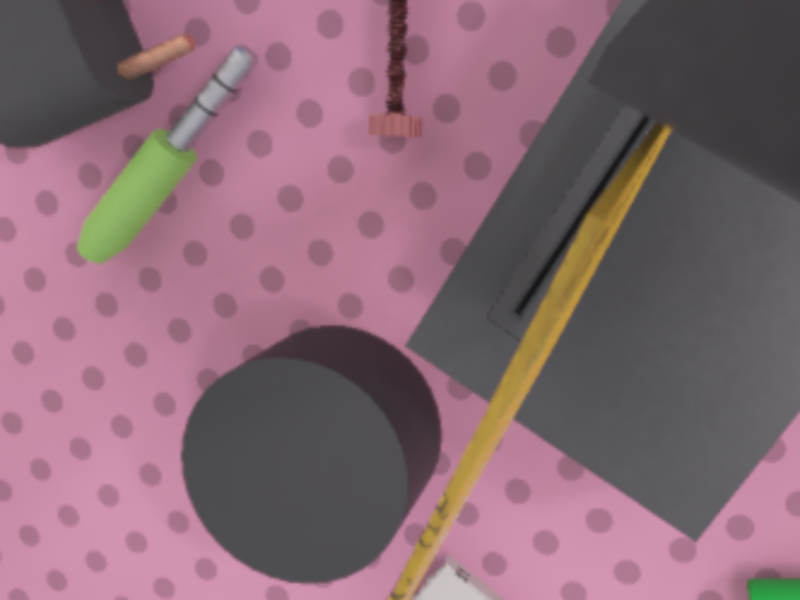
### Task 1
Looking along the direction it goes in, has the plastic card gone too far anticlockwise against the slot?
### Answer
Yes

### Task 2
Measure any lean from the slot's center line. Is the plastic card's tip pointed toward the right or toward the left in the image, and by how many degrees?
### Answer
Toward the right, 6°

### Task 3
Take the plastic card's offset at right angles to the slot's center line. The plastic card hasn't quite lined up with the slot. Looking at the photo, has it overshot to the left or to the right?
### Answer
It has overshot to the right.

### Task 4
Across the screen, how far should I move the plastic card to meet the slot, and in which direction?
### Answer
4.5 mm to the left

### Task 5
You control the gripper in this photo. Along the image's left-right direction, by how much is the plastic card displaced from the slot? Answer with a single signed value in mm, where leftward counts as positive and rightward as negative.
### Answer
-4.5 mm

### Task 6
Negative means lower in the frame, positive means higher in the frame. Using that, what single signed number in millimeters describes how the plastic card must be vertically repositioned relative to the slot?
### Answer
+3.0 mm

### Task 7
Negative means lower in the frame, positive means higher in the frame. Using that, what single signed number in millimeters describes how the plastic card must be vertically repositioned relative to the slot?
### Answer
+3.0 mm

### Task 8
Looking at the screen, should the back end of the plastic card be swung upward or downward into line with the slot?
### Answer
upward

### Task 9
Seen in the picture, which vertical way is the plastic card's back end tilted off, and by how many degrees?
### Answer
Down, 9°

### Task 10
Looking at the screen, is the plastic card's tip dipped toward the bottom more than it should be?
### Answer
No
